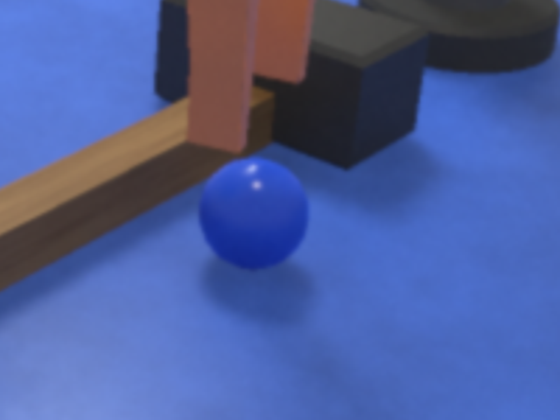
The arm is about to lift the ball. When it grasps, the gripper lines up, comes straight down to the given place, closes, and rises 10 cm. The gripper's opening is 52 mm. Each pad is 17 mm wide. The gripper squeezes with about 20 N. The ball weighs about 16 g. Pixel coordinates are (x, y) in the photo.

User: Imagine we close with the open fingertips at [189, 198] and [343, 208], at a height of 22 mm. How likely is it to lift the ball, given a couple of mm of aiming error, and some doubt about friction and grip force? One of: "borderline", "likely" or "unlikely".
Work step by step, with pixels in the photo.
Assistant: Way in: clear.
The fingers overlap it by 15 mm from their tips.
Width at the pads: 36 mm
Once gripped, the pads press on it about 10° from head-on.
Weight: about 16 g
Center of mass: [253, 213], 1 mm horizontally from the middle of where it's gripped
The pads can hold that.
Answer: likely
